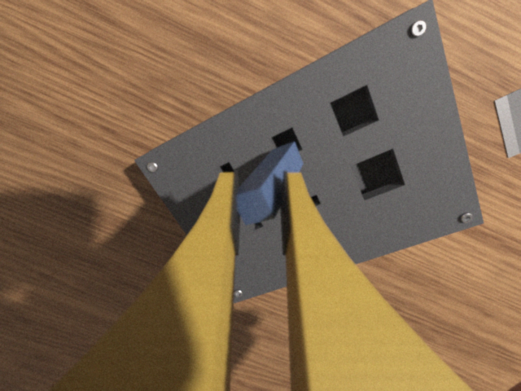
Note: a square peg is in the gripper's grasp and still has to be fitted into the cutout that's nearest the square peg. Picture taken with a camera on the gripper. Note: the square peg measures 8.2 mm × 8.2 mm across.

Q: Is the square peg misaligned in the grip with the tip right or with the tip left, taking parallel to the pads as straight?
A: Right
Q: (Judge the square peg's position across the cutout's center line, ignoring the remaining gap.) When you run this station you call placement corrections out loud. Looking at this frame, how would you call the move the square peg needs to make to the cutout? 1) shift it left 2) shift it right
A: 1
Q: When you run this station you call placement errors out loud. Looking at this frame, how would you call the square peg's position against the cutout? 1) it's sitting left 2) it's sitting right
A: 2
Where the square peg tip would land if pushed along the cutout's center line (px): (288, 150)
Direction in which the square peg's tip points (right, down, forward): [0.32, -0.46, 0.83]
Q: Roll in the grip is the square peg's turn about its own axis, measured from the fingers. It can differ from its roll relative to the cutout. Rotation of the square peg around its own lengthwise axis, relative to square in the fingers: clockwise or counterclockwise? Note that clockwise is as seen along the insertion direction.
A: Counterclockwise
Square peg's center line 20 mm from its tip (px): (271, 180)
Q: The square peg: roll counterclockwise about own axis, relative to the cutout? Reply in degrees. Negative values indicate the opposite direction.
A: -3
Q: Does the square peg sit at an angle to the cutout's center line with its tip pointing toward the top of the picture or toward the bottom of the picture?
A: Up
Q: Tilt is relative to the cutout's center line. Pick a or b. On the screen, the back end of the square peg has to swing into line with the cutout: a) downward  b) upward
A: b
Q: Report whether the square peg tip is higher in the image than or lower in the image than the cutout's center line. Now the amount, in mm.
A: 3 mm lower
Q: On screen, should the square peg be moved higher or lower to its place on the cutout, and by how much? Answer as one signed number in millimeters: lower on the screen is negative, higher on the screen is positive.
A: +3 mm
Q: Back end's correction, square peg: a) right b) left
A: a
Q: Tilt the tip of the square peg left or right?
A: Left
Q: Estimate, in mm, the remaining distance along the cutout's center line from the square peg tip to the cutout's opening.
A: Unclear when looking along the axis: probably 0 to 10 mm. A look from the side would settle it.
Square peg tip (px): (287, 156)
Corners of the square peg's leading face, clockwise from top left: (272, 149), (294, 141), (303, 163), (281, 170)
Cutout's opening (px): (286, 143)
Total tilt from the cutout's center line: 14°
